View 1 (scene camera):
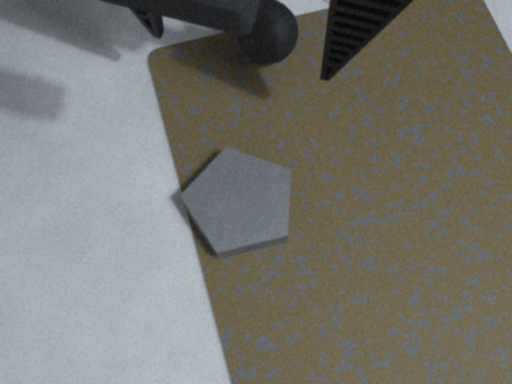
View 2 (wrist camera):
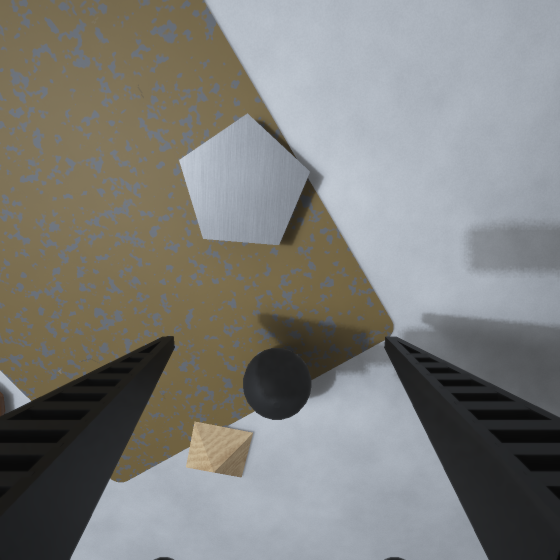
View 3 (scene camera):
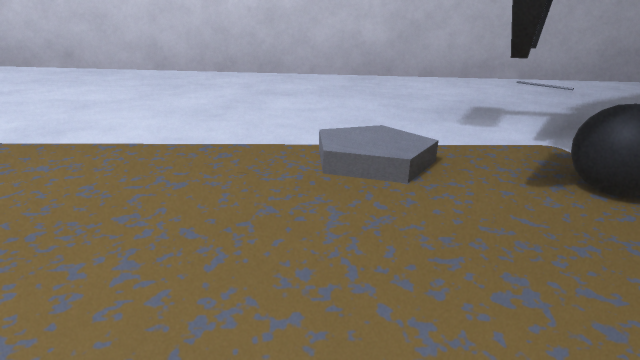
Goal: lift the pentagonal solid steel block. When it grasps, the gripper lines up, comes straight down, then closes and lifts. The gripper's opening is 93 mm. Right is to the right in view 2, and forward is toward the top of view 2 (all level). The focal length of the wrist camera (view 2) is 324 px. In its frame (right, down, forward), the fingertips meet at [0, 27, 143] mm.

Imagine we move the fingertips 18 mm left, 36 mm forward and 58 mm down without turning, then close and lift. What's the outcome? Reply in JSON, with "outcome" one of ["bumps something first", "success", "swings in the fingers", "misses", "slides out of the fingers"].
{"outcome": "success"}
